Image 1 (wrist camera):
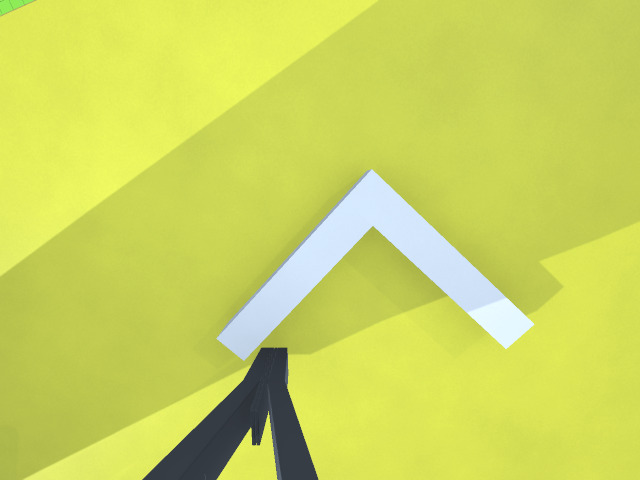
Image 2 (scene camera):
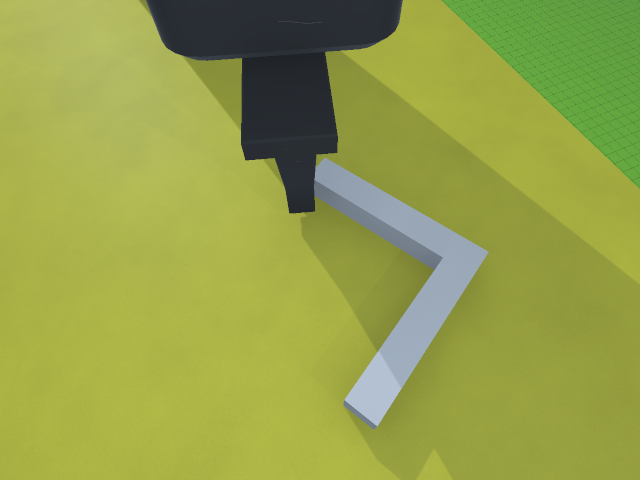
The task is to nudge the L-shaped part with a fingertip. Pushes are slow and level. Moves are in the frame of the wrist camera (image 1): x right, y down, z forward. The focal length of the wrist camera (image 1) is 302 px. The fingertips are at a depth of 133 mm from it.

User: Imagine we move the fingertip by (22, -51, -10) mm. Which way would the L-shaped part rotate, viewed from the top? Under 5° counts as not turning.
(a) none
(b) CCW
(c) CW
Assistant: c
